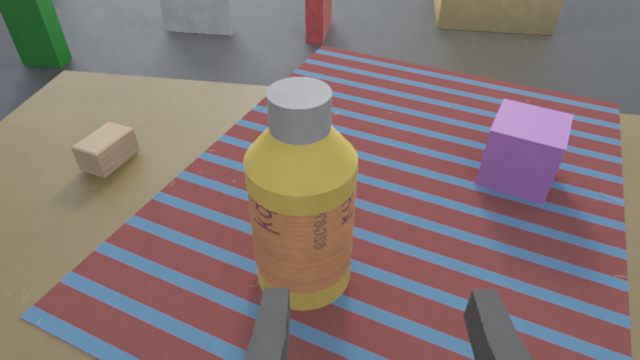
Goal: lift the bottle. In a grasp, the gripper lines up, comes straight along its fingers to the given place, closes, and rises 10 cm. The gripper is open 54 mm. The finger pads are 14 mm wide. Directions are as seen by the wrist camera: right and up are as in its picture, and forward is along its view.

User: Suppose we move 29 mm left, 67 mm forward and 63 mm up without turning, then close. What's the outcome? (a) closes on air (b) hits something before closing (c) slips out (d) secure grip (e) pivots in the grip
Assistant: d

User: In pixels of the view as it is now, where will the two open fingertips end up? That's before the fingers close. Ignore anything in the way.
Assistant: (233, 123) and (354, 124)

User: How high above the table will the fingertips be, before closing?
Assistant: 102 mm

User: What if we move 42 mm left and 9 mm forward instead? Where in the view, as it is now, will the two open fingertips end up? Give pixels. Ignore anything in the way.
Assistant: (163, 294) and (330, 295)
